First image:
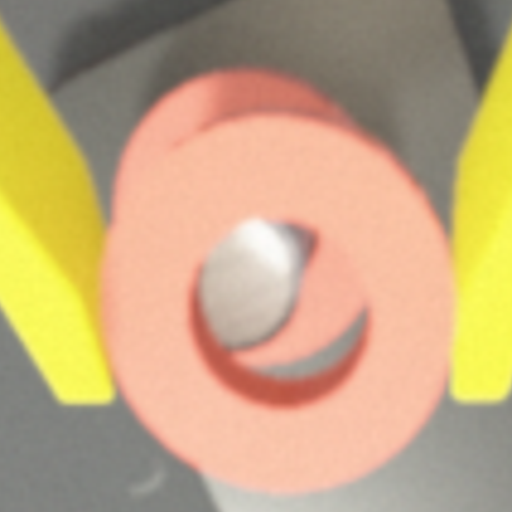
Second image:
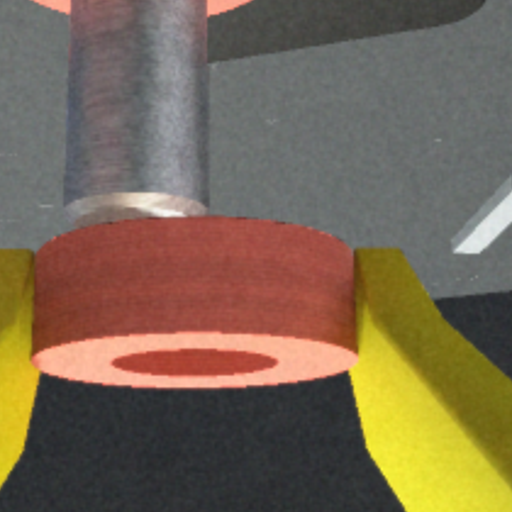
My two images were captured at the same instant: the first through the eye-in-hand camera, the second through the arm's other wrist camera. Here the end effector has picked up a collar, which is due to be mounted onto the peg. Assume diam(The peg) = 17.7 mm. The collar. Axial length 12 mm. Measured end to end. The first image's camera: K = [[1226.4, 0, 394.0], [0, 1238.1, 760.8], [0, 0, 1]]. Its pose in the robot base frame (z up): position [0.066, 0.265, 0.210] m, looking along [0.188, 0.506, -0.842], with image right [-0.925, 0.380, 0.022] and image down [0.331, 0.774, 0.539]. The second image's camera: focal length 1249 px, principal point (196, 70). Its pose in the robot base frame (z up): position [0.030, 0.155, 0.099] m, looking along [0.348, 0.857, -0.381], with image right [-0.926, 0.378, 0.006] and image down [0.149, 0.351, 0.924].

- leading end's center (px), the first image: (285, 292)
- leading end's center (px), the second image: (194, 258)
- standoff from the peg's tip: 4 mm
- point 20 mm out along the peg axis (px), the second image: (133, 394)
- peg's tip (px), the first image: (227, 279)
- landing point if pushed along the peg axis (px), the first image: (287, 284)
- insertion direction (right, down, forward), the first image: [-0.02, -0.54, 0.84]
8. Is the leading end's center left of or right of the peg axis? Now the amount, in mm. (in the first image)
right, 7 mm
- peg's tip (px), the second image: (136, 224)
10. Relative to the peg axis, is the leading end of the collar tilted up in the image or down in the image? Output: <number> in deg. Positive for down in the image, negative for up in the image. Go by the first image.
0.0
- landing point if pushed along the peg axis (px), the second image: (194, 225)
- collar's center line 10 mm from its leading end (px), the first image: (281, 312)
